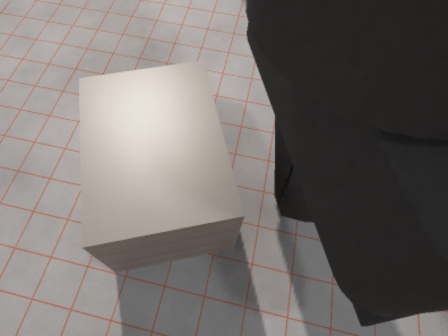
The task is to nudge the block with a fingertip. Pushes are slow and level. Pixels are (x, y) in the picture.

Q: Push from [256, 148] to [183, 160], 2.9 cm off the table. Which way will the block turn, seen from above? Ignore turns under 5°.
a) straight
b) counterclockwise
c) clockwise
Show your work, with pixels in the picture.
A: In the picture, it goes mostly left.
The center of mass is at [159, 166].
The push's line passes through the center of mass.
Pushing left, through the center of mass, slides it with almost no turn.
Answer: a
